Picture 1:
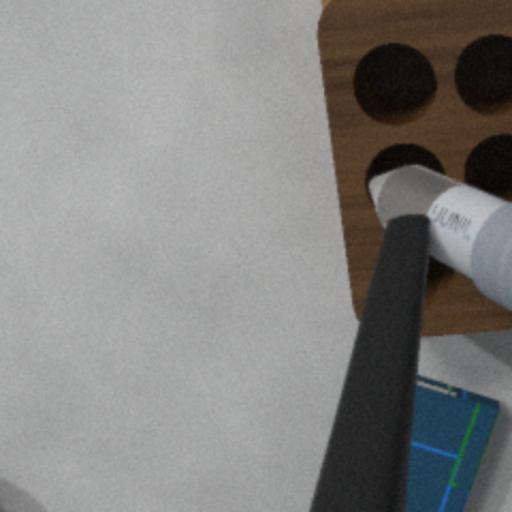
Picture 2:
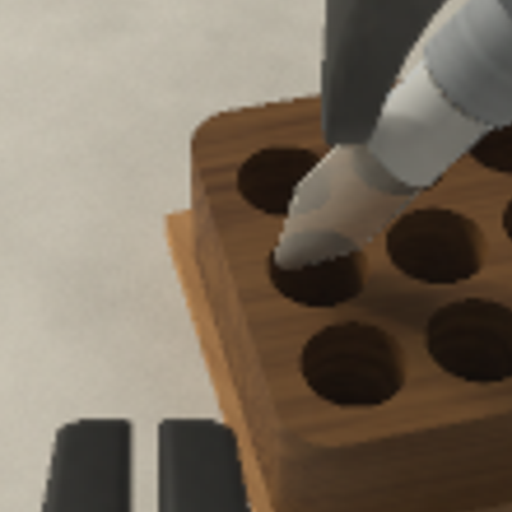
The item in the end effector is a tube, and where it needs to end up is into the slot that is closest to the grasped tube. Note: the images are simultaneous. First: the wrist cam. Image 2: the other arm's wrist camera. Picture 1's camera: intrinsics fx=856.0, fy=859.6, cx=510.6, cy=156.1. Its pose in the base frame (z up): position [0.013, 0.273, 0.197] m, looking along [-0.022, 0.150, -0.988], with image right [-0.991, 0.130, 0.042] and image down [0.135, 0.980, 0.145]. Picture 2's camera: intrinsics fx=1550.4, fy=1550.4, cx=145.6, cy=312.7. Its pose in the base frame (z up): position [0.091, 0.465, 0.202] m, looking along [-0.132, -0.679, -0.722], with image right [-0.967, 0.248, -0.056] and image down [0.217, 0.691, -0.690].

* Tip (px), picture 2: (283, 261)
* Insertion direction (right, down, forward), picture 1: [-0.05, -0.23, 0.97]
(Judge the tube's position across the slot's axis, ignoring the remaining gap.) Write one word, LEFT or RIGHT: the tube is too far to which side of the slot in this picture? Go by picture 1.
LEFT
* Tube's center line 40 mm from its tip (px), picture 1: (500, 245)
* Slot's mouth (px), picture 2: (318, 267)
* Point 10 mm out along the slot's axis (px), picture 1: (402, 196)
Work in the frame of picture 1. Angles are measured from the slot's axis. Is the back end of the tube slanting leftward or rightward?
It slants rightward.
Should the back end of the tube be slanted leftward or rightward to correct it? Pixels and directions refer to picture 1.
It should be slanted leftward.
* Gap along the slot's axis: 2.2 mm
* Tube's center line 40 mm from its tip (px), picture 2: (454, 96)
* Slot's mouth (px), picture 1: (406, 182)
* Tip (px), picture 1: (376, 184)
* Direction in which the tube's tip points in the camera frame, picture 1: [-0.61, -0.21, 0.76]
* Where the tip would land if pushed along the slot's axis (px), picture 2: (283, 270)
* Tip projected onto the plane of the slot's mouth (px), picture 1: (377, 181)
